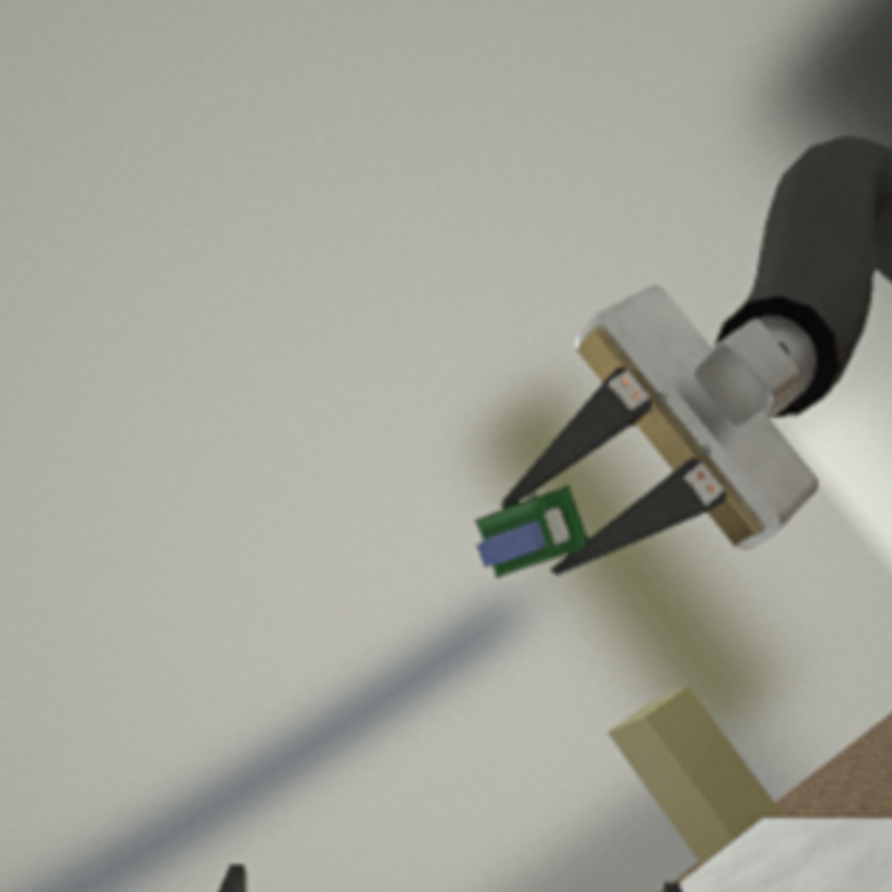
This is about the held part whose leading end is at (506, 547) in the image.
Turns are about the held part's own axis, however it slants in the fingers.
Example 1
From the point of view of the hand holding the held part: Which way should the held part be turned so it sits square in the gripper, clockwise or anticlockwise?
clockwise

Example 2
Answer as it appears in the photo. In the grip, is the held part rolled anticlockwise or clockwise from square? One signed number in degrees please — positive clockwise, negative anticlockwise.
19
